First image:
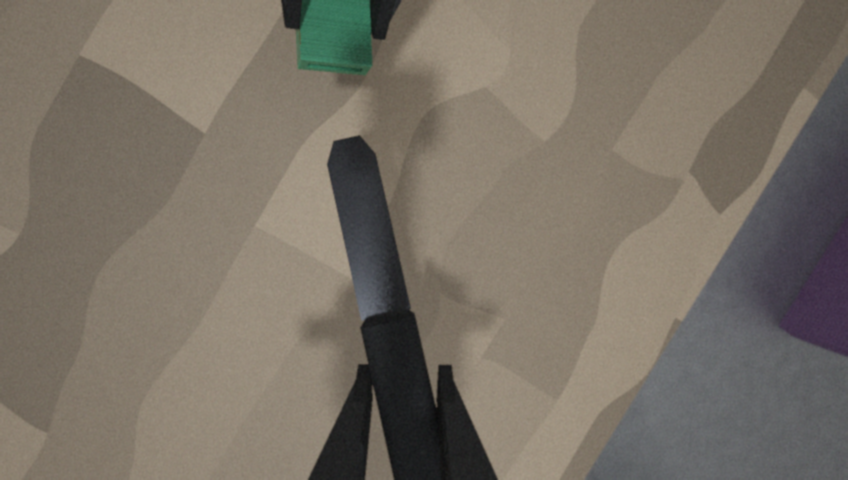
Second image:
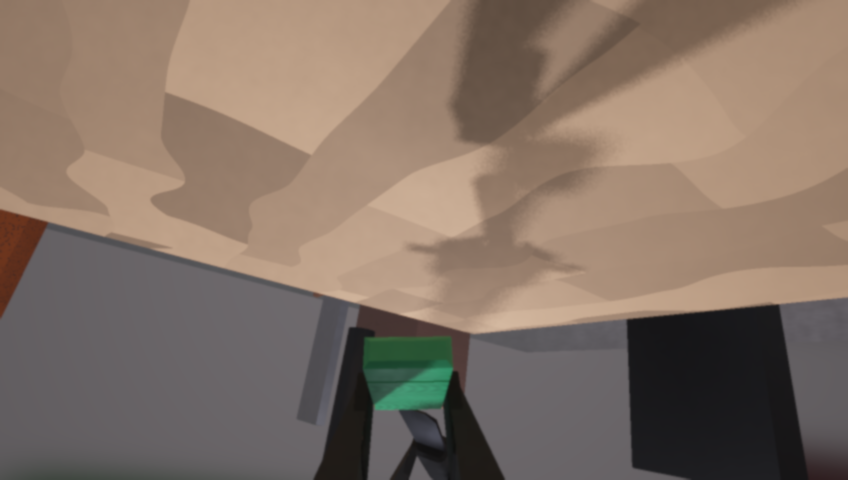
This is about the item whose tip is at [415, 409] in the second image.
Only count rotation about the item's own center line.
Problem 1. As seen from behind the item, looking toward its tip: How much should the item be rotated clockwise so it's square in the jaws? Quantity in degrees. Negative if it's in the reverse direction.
0
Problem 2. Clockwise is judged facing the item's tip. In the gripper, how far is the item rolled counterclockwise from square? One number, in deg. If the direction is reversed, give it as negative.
0
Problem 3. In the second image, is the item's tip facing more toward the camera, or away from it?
Toward
